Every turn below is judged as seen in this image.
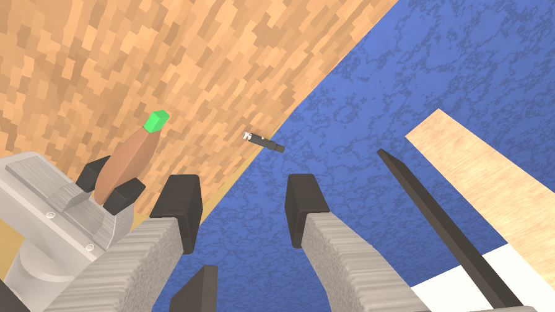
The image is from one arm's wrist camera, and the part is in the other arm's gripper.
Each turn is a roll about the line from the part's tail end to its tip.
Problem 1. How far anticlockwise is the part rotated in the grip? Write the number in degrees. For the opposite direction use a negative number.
-2.2
